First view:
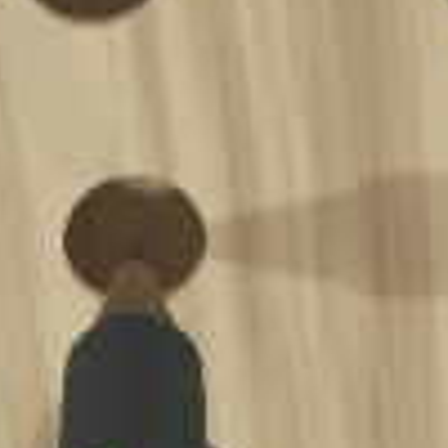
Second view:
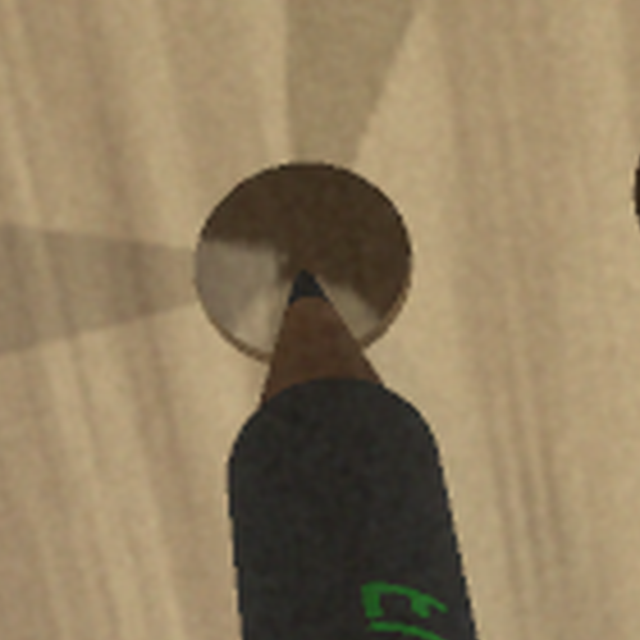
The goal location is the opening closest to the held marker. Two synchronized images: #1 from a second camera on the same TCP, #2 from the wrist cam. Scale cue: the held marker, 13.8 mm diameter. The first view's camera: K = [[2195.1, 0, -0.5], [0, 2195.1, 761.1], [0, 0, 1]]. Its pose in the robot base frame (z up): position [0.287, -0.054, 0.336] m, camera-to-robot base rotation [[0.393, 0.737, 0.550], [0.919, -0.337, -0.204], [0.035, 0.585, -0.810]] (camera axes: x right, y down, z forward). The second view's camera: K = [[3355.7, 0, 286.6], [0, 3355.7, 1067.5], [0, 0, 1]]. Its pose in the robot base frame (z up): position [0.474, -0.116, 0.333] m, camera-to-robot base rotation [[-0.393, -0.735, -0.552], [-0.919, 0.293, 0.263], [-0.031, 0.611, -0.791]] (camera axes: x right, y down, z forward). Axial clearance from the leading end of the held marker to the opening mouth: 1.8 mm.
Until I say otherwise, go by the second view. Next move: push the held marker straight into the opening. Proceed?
Yes. It's lined up and straight, so guide it straight in.
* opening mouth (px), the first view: (134, 243)
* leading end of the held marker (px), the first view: (135, 249)
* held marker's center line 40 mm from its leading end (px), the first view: (133, 422)
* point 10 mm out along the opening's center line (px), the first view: (134, 281)
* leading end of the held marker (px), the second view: (304, 279)
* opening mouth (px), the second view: (303, 267)
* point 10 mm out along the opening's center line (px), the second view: (312, 326)
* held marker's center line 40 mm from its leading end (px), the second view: (344, 544)
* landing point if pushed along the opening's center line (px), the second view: (302, 269)
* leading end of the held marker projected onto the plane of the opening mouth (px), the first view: (135, 242)
